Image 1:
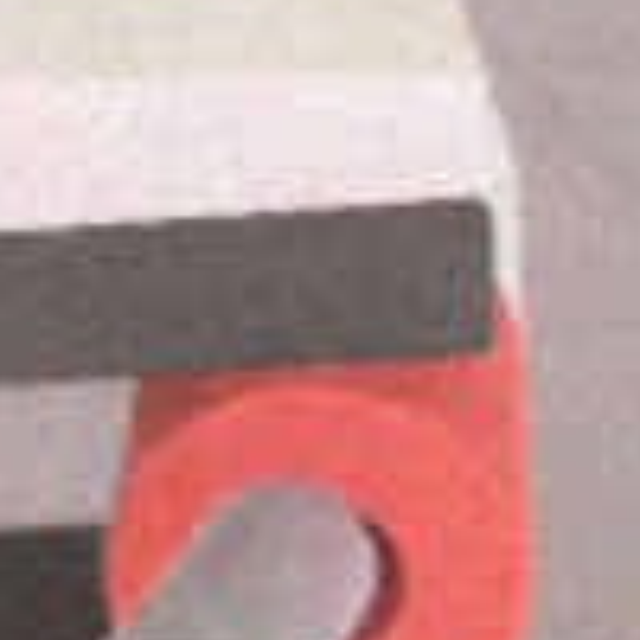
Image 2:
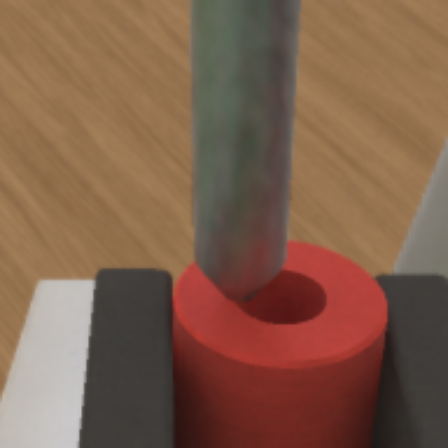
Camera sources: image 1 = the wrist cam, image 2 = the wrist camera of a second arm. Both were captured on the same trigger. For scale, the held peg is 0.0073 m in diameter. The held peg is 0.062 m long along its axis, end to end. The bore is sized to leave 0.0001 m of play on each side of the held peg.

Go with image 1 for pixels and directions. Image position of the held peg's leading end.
(316, 516)

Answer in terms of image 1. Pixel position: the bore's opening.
(313, 582)

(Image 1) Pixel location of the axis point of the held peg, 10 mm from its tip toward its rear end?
(244, 619)

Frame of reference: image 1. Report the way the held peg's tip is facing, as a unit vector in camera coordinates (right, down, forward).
[0.44, -0.36, 0.82]

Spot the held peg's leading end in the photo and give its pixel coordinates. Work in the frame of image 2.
(239, 287)

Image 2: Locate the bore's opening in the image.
(280, 296)

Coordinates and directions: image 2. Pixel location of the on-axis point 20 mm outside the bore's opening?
(297, 73)

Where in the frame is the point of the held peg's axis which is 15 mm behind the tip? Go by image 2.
(242, 154)

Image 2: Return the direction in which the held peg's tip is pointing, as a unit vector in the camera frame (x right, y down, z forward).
[0.03, 0.71, 0.70]

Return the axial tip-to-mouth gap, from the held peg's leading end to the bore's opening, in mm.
0.5

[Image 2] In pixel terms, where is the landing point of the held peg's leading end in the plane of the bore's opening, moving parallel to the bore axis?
(239, 293)

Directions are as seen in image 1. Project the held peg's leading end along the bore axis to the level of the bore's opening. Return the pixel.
(317, 510)

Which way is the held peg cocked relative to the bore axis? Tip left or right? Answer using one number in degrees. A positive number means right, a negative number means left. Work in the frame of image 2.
1

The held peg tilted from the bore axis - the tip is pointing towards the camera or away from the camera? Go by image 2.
away

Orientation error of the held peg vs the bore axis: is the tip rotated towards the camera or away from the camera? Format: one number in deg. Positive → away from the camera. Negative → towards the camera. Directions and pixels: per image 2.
14

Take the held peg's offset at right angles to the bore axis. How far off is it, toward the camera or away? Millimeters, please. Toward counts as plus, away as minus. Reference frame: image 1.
+3.3 mm

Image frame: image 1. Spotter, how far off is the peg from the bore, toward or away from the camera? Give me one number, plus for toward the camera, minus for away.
+3.3 mm
